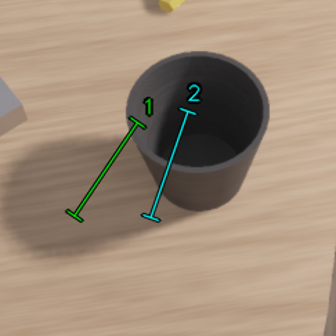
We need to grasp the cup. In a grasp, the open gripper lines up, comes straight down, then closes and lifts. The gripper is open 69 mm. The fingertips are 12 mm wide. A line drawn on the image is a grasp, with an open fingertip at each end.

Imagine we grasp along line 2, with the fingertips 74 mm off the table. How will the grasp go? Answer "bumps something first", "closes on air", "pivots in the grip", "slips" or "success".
closes on air
